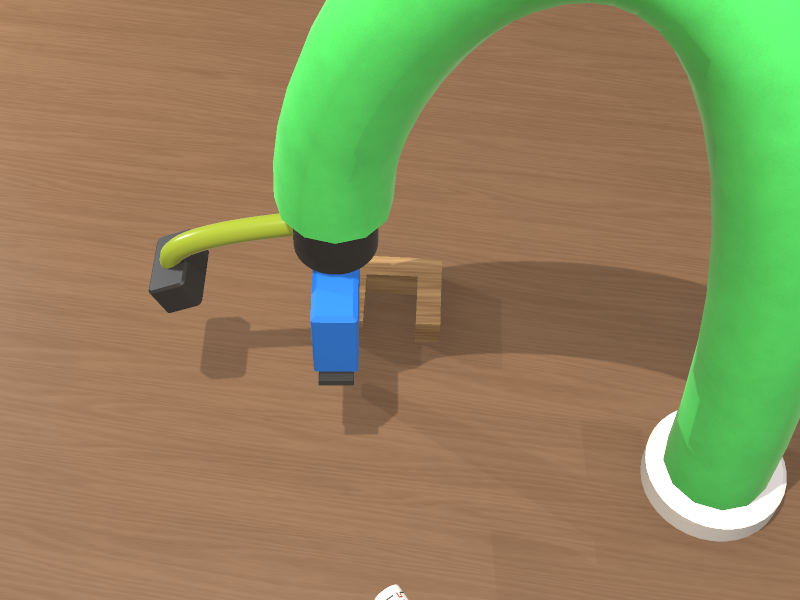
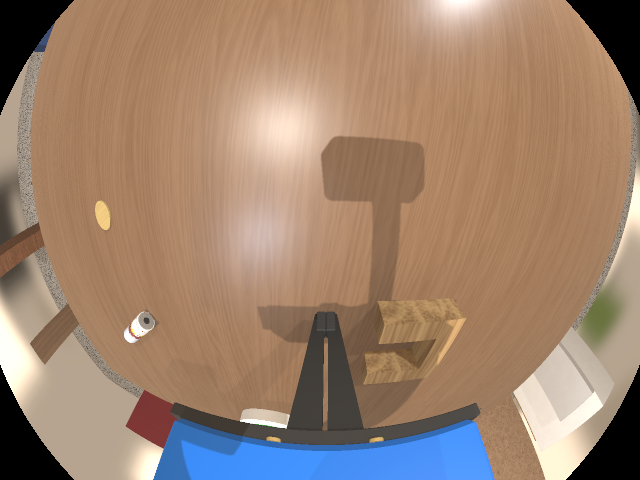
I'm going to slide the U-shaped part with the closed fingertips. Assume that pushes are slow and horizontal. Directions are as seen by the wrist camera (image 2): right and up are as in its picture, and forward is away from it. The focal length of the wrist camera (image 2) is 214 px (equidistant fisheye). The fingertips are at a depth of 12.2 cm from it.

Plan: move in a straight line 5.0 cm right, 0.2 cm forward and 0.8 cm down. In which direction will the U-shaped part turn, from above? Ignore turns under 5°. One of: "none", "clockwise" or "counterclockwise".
clockwise
